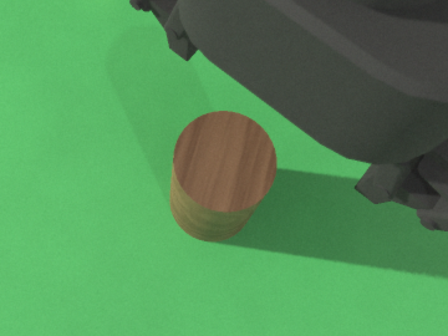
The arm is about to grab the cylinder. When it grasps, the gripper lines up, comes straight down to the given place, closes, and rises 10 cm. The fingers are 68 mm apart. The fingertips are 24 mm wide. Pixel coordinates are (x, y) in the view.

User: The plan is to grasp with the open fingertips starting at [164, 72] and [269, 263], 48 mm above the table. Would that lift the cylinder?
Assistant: Yes
